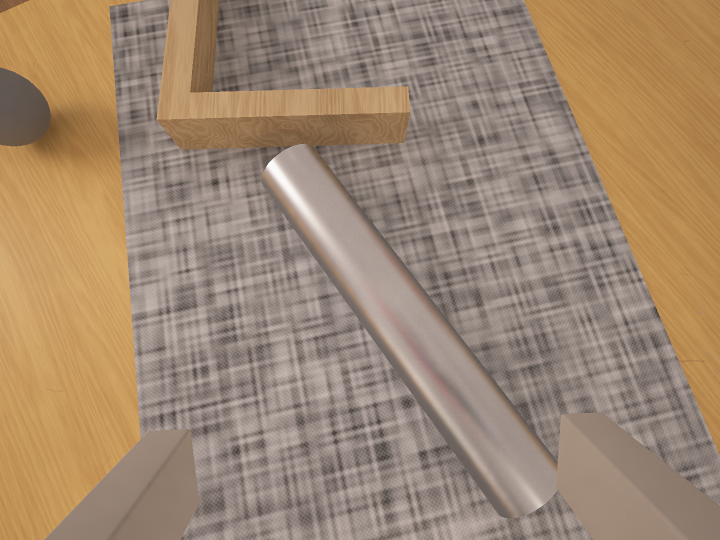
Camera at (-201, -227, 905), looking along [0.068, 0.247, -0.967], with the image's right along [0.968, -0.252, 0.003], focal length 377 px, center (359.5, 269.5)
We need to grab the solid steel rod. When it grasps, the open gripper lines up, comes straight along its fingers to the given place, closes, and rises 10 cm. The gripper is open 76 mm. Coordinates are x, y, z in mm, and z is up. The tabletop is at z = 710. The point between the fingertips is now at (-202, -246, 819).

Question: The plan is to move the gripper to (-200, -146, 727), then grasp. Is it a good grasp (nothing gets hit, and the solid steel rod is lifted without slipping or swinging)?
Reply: No

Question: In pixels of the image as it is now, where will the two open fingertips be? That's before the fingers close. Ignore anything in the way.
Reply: (244, 213) and (394, 208)

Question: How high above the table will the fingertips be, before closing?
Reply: 17 mm
